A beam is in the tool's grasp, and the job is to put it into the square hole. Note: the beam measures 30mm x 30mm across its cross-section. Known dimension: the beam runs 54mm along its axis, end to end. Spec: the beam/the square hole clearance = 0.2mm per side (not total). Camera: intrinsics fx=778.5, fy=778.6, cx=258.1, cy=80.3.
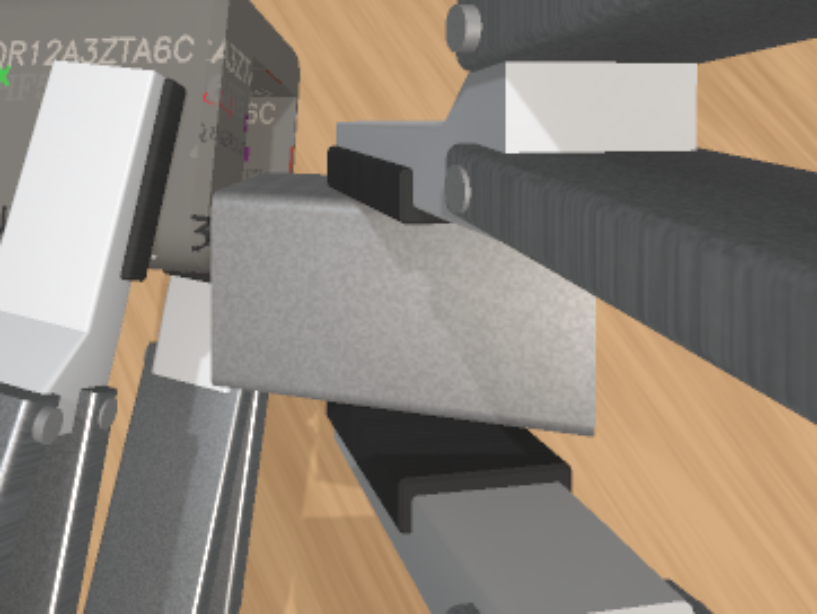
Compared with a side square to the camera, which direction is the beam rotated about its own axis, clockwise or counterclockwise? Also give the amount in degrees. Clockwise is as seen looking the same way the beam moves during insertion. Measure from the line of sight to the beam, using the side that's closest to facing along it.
14° counterclockwise

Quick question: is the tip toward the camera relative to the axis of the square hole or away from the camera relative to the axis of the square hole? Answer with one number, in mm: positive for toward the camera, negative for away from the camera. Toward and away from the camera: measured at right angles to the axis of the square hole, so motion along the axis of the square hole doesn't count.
24

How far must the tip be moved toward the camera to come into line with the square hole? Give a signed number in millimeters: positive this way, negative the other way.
-24

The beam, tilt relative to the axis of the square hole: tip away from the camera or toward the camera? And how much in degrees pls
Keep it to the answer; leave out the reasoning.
1° toward

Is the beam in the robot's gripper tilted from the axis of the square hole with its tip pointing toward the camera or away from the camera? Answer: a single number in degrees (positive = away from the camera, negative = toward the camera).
-1

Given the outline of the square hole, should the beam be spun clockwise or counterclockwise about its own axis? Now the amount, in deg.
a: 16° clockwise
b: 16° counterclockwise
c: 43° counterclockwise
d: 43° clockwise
a

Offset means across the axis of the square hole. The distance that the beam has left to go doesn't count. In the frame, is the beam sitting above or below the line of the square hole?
Below

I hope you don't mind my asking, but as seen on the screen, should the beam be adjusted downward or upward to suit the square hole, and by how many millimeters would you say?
Upward, 22 mm

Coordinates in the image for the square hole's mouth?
(271, 149)

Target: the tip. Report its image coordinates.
(243, 268)

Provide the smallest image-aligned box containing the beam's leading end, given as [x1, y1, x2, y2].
[210, 170, 270, 390]

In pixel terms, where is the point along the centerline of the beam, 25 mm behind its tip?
(391, 281)

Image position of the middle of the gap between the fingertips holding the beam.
(393, 279)

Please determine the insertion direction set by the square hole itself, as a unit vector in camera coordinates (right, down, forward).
[-0.94, 0.01, 0.33]

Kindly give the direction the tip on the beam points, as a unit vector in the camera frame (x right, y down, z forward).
[-0.95, -0.01, 0.31]

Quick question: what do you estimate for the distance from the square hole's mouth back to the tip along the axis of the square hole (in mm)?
4

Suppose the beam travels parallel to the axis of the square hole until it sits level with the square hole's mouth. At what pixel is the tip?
(221, 267)

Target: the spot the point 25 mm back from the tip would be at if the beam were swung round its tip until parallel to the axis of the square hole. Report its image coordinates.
(390, 279)
